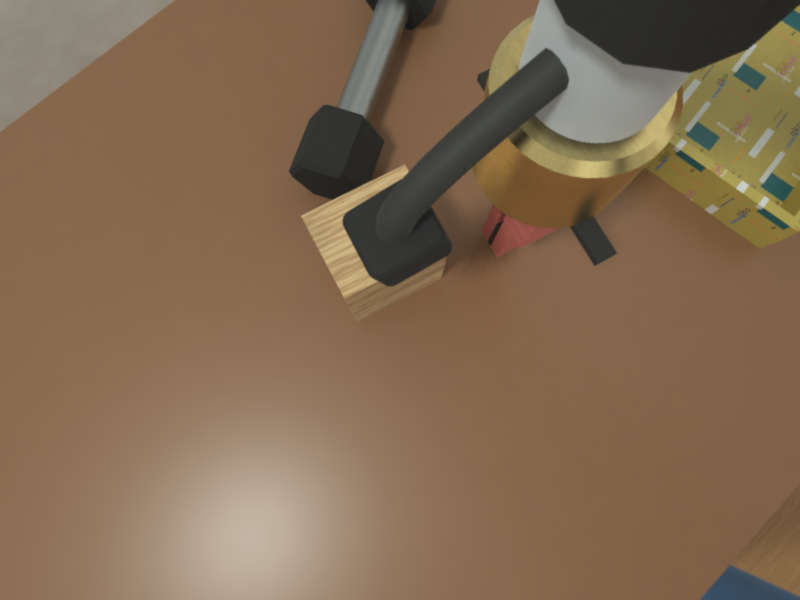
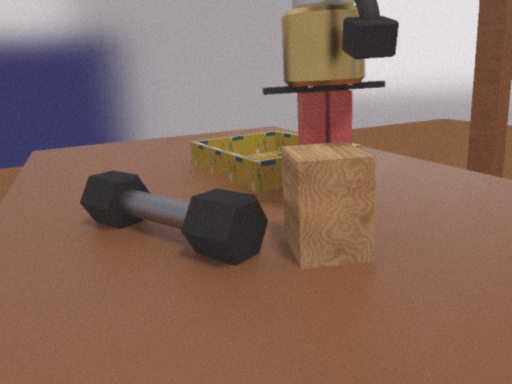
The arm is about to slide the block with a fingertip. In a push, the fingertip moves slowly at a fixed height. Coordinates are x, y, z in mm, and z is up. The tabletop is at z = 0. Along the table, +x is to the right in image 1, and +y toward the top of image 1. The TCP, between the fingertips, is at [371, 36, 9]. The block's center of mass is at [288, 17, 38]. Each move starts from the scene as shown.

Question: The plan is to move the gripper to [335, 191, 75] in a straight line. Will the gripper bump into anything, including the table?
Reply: No.

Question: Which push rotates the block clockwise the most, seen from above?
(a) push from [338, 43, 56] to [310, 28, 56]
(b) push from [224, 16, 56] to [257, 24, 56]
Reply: (b)

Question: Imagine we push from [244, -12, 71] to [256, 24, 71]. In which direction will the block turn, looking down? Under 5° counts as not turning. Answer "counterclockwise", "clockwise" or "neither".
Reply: clockwise

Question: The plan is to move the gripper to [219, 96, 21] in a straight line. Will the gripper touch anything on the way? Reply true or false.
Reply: true
